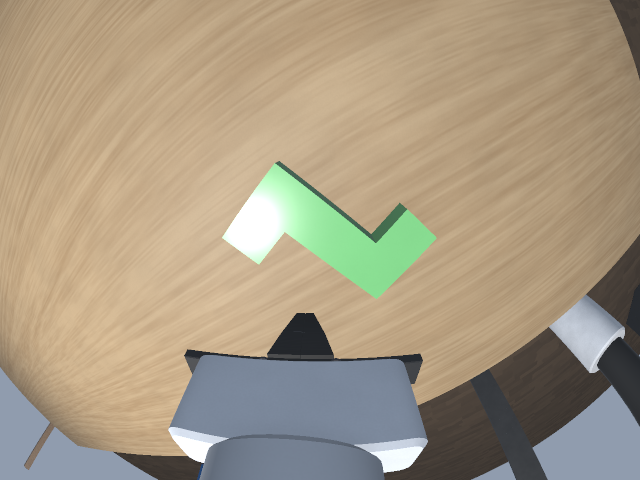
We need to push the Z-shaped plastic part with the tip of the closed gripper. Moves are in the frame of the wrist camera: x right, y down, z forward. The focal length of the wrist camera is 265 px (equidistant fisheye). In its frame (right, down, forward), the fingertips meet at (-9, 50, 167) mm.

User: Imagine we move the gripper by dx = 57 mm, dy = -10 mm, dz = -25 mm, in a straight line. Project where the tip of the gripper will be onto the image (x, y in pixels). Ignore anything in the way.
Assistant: (404, 311)

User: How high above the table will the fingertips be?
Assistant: 29 mm

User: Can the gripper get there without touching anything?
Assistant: Yes.

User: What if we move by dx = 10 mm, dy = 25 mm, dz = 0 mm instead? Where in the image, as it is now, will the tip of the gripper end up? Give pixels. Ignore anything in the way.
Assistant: (320, 352)

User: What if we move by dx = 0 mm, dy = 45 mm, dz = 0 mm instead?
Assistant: (306, 377)
